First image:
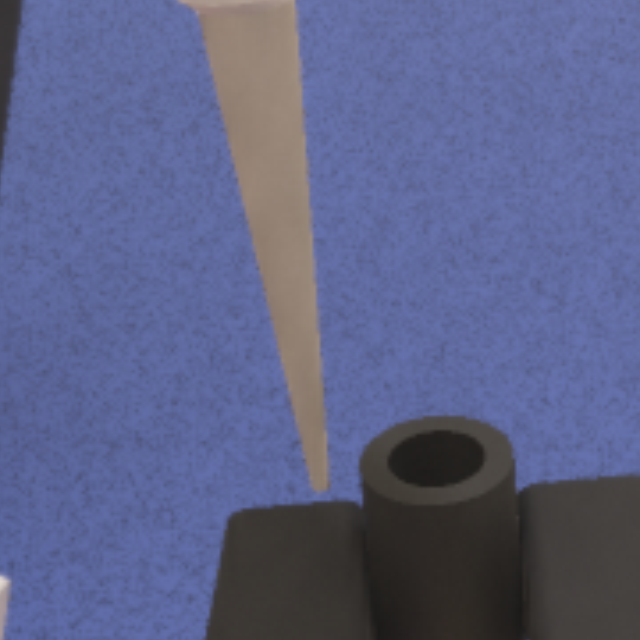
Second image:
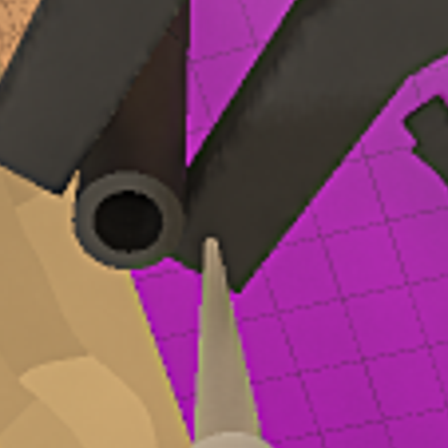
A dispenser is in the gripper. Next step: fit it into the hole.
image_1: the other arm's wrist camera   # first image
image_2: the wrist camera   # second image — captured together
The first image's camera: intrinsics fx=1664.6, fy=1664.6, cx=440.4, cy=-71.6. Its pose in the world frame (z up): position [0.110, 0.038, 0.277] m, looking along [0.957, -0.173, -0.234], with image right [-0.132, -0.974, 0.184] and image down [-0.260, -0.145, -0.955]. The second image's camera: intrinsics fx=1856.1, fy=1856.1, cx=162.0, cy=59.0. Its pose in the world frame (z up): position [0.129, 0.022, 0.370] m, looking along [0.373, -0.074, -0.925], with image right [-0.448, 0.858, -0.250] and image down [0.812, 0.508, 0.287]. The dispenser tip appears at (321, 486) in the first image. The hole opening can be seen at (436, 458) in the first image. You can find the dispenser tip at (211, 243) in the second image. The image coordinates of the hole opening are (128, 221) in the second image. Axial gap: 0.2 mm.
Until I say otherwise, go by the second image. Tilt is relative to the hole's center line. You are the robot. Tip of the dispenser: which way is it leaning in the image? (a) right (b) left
b
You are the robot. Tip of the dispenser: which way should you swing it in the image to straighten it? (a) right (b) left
a
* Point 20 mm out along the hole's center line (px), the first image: (414, 177)
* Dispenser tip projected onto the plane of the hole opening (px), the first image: (321, 488)
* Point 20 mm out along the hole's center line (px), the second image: (117, 341)
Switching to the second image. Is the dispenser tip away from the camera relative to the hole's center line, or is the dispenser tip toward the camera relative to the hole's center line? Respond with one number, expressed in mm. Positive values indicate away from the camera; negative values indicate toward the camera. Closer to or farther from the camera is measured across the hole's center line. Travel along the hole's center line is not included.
1.8
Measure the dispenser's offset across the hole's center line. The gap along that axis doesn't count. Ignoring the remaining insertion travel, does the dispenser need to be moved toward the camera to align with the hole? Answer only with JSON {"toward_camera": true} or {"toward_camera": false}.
{"toward_camera": true}
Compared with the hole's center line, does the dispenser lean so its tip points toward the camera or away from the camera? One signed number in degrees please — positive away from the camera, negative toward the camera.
-1
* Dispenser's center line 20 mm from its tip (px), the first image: (277, 203)
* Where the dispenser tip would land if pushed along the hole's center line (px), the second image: (211, 242)
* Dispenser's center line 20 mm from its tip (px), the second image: (221, 368)
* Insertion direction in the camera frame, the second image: [0.03, -0.41, 0.91]
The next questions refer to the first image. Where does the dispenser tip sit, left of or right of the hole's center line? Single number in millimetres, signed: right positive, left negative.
-7.6
